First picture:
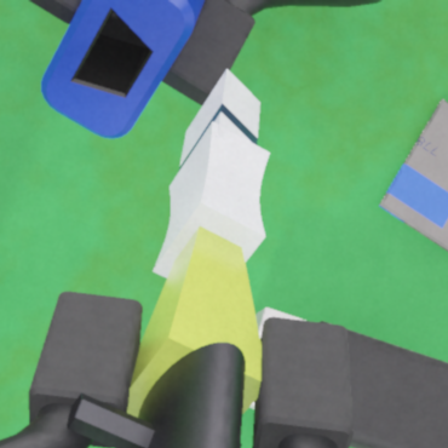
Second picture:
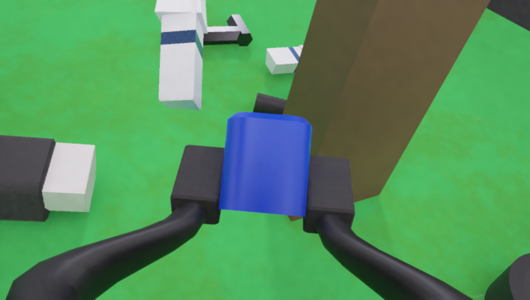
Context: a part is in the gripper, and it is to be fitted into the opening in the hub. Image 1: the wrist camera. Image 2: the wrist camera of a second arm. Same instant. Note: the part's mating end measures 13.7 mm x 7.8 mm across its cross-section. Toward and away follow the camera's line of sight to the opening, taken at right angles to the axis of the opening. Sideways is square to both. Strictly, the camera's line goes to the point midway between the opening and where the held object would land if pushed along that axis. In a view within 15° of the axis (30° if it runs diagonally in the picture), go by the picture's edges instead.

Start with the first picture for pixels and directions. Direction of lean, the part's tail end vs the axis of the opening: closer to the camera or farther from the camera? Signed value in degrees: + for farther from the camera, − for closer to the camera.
-2

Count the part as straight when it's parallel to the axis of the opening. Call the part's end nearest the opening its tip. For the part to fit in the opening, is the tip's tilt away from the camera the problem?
Yes

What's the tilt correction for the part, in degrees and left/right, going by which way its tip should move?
4° right

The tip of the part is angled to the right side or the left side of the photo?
It is angled to the left side.

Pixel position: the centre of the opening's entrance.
[114, 60]

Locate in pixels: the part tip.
[226, 110]

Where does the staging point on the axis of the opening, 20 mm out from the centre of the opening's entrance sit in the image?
[84, 118]

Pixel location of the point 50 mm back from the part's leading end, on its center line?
[201, 300]

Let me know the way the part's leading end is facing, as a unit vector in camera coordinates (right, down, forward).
[0.08, -0.63, 0.77]

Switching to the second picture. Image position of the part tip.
[180, 104]

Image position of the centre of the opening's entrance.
[267, 126]

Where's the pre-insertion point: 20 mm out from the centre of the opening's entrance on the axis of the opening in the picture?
[274, 43]

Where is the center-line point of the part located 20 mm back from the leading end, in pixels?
[183, 18]

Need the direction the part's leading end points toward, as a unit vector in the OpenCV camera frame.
[-0.02, 1.00, -0.09]

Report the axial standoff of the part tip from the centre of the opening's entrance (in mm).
2.3 mm

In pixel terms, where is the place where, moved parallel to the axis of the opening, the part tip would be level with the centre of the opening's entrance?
[178, 115]

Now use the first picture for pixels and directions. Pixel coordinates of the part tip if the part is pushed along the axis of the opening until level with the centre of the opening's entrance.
[228, 103]
